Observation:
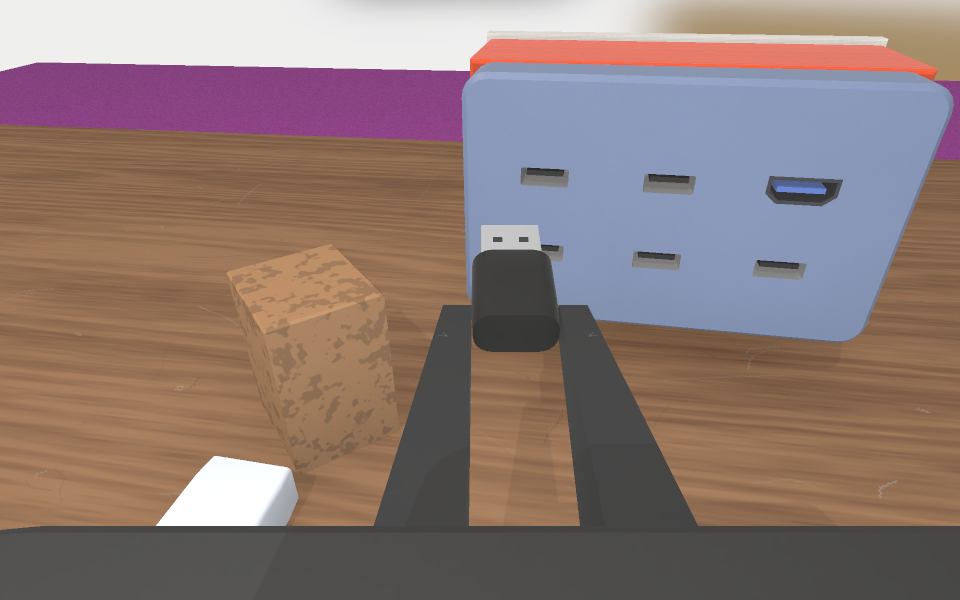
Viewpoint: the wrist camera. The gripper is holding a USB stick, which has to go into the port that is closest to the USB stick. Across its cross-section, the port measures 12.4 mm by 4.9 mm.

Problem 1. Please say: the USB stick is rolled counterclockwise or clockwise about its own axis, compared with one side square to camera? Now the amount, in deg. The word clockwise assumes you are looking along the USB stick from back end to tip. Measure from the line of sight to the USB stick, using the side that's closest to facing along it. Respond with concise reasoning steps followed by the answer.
Across its tip, its midline runs from (480, 233) to (537, 233)
Square to the camera, that would run from (481, 235) to (537, 231)
So it's rolled about 5° clockwise
Final answer: Clockwise, 5°
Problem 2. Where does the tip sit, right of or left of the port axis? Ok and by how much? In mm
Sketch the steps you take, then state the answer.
Tip at (509, 233), port at (544, 177)
Gap along the axis ≈ 34.9 mm
Pushed straight in, it lands at (528, 176)
Its miss has a component of 16.1 px left
Scale that way ≈ 3.84 px/mm
Offset = 16.1 / 3.84 = 4.2 mm
Final answer: Left, 4.2 mm
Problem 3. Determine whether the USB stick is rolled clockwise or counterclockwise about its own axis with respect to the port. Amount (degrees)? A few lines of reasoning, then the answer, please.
Across its tip, its midline runs from (480, 233) to (537, 233)
Matched to the port, that would run from (480, 233) to (537, 232)
So it's rolled about 1° clockwise
Final answer: Clockwise, 1°
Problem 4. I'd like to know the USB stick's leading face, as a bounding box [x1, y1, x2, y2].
[480, 224, 538, 242]
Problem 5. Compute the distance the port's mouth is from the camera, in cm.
15.8 cm
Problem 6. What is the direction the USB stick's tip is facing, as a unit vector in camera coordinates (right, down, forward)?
[0.00, -0.64, 0.77]
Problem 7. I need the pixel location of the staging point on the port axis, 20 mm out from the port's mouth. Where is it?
(536, 207)
